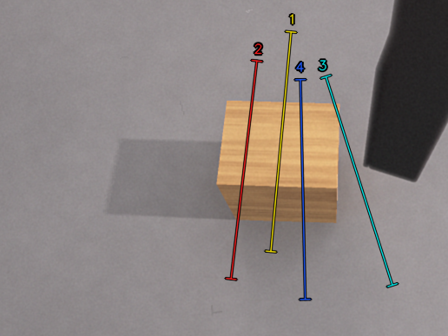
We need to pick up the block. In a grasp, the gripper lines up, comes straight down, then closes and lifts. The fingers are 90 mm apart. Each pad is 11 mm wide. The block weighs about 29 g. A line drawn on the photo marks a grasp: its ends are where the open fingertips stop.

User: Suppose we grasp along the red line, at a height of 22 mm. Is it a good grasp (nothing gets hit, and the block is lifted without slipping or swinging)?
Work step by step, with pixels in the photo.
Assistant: Open fingertips: [231, 278] and [256, 60]
Way in: clear.
The fingers overlap it by 14 mm from their tips.
Width at the pads: 32 mm
Once gripped, the pads press on it head-on.
Weight: about 29 g
Center of mass: [284, 165], 15 mm horizontally from the middle of where it's gripped
The pads can hold that.
Answer: Yes
